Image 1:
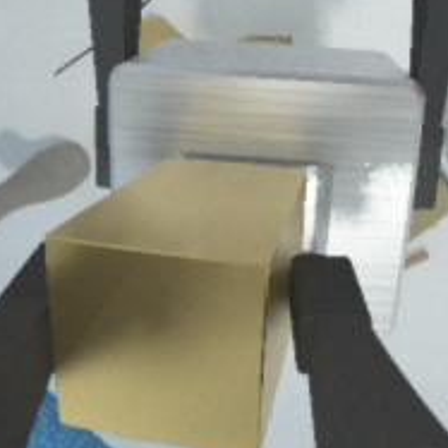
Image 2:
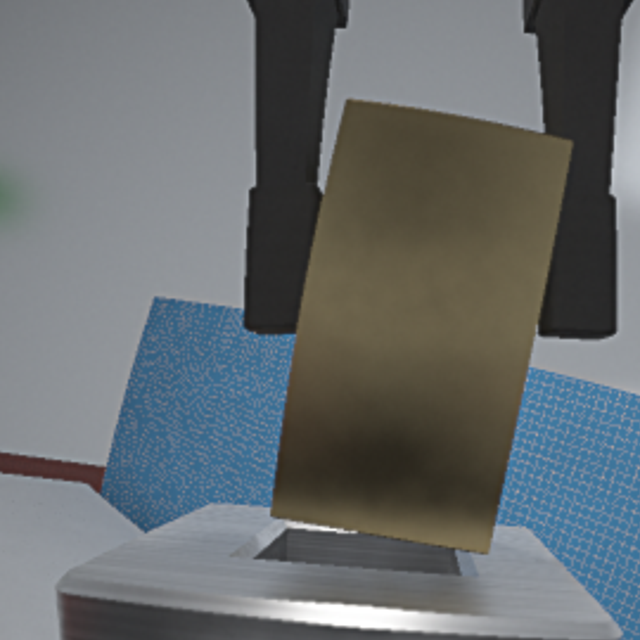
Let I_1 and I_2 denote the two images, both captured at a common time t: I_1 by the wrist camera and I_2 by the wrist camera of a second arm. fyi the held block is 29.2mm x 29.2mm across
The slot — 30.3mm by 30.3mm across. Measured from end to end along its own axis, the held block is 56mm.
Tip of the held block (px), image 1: [234, 230]
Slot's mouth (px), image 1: [251, 230]
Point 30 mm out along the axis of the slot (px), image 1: [238, 297]
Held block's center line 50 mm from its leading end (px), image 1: [164, 336]
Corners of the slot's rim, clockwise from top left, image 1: [184, 159], [325, 169], [315, 294], [183, 285]
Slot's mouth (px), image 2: [362, 541]
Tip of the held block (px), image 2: [385, 509]
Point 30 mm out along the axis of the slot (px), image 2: [377, 349]
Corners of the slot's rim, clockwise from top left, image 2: [243, 554], [288, 518], [453, 531], [465, 572]
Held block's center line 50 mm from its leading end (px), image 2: [447, 184]
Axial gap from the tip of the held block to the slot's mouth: 5.7 mm
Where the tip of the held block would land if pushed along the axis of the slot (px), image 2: [382, 545]
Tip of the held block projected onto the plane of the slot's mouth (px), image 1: [237, 220]
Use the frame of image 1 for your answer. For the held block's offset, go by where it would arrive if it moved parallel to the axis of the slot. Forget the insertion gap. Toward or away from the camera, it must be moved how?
Away from the camera
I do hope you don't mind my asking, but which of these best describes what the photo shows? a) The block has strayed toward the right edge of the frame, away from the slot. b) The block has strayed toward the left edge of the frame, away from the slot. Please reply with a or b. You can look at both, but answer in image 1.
b
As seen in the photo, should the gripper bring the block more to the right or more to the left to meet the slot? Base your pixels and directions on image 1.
It should bring it more to the right.
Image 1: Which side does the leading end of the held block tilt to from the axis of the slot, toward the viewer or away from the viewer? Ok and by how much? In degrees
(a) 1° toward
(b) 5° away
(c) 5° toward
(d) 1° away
b
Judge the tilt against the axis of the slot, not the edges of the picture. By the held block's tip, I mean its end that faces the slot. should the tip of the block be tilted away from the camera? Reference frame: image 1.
no
